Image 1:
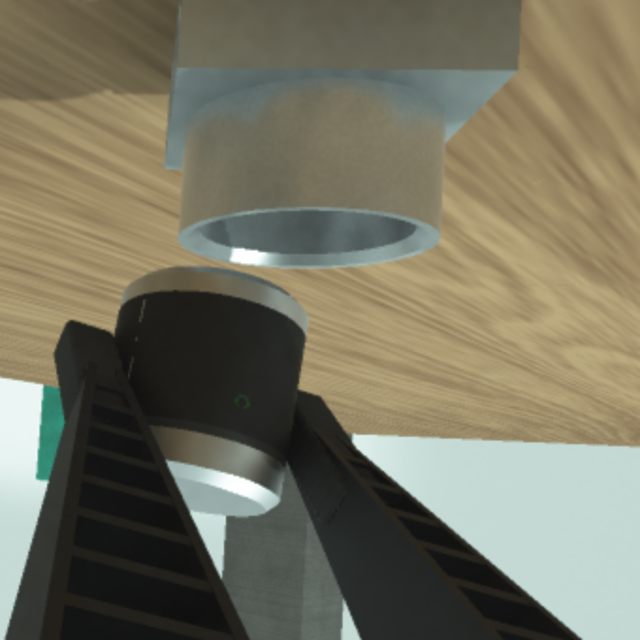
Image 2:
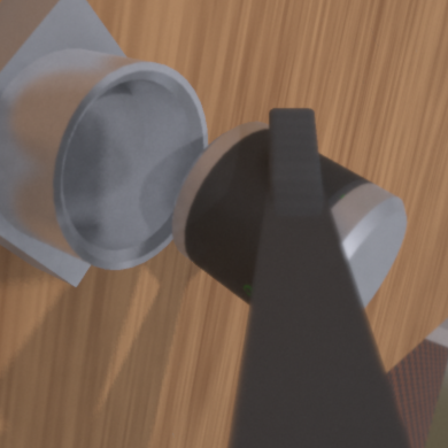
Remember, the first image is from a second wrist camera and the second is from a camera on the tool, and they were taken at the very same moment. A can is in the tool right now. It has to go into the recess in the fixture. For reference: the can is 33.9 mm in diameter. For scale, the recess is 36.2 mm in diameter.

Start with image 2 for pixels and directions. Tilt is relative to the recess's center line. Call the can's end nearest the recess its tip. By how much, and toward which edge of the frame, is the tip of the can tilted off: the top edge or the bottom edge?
14° toward the top edge
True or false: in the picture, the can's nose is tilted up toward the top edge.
True
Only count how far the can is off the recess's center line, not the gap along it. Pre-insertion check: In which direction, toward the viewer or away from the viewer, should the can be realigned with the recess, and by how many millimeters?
Toward the viewer, 15.7 mm
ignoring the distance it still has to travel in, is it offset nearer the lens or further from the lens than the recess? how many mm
further from the lens, 15.7 mm
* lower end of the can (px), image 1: x=214, y=301
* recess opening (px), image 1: x=302, y=241
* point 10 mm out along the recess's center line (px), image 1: x=299, y=297
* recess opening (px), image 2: x=141, y=169
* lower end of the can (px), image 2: x=223, y=188
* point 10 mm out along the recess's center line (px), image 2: x=178, y=180
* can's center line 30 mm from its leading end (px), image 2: x=332, y=259
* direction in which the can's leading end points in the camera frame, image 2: [-0.75, -0.48, 0.45]
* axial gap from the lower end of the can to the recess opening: 10.0 mm
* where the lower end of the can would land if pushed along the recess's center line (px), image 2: x=188, y=177
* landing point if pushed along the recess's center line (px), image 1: x=218, y=248
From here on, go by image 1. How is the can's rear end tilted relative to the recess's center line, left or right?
left
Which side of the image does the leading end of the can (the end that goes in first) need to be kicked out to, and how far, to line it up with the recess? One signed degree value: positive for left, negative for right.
6°
